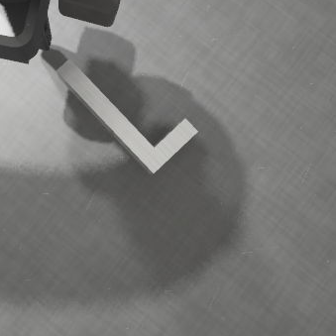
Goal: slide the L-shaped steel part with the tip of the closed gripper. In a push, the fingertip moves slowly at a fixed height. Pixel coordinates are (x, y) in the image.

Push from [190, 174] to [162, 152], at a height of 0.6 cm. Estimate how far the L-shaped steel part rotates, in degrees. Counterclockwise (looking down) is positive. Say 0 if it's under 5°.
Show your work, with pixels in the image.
In the image, it goes mostly left.
The center of mass is at [125, 123].
The push's line passes through the center of mass.
Pushing left, through the center of mass, slides it with almost no turn.
Answer: 0
